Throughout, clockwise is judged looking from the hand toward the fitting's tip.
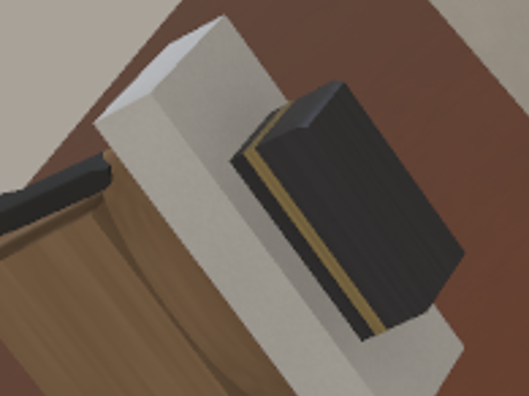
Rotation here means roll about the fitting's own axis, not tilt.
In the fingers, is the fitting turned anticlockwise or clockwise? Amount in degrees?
Anticlockwise, 5 degrees
